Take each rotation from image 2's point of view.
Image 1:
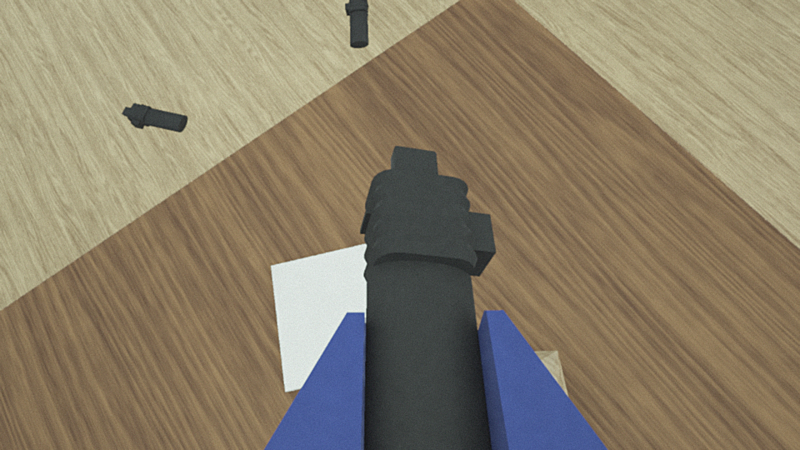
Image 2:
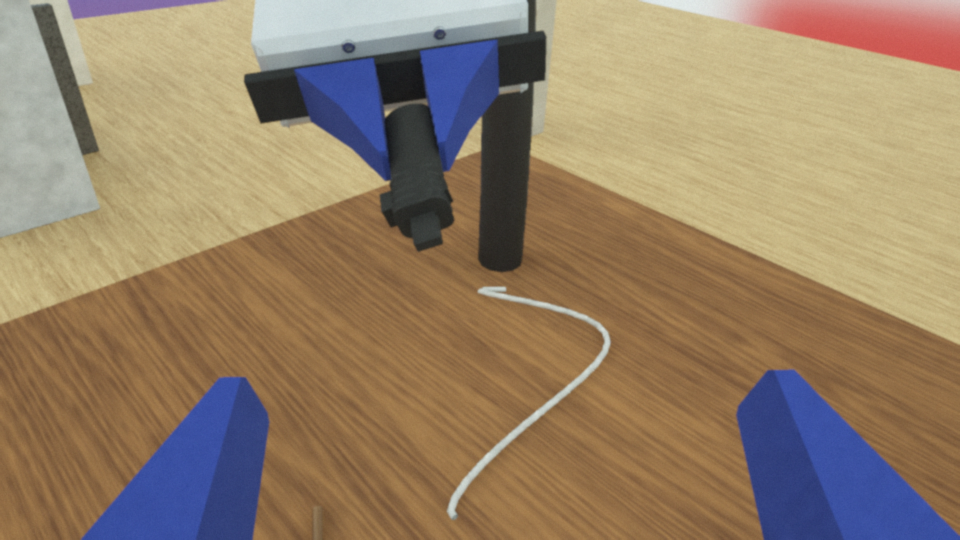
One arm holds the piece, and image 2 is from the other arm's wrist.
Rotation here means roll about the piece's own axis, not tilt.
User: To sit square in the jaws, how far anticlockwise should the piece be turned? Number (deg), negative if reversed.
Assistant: -12
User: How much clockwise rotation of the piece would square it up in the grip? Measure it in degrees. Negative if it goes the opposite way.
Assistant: 12
